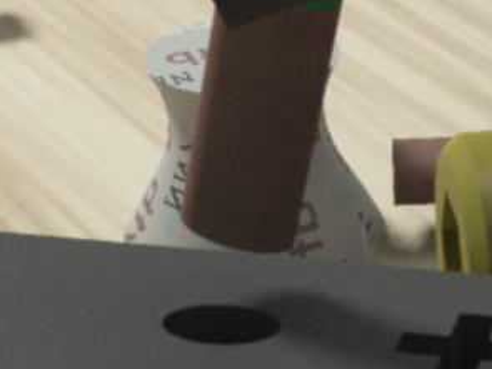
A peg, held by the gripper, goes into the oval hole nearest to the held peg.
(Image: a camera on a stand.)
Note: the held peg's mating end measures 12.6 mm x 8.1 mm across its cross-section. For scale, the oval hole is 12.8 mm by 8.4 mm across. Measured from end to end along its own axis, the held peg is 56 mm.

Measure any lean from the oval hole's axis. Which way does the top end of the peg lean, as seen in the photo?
Right
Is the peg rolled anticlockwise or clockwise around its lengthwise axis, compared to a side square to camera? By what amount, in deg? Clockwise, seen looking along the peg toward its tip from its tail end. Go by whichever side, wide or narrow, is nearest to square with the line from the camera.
12° clockwise
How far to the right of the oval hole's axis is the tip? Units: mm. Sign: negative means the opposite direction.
2
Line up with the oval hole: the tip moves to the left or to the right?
left
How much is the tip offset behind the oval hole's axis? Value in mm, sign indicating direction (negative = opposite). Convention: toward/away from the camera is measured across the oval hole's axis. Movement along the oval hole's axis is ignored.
8
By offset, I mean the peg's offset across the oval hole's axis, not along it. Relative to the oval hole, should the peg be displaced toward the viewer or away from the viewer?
Toward the viewer
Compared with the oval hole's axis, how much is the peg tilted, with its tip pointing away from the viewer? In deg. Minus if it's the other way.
5
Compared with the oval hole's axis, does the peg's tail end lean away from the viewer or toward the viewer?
toward
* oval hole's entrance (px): (221, 324)
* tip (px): (237, 229)
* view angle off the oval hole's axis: 60°
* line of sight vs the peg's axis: 59°
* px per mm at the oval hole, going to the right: 9.6
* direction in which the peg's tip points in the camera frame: [-0.20, 0.81, 0.55]
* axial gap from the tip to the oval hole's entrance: 7 mm
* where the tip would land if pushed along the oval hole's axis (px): (241, 286)
